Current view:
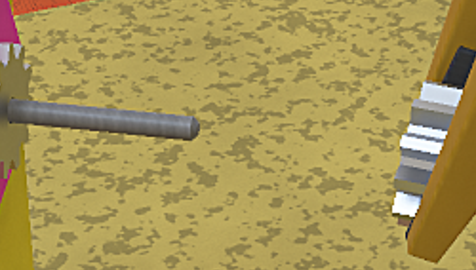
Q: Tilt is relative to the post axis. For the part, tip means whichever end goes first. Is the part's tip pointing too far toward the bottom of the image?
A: No

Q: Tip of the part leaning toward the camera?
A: No

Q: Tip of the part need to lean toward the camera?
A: Yes
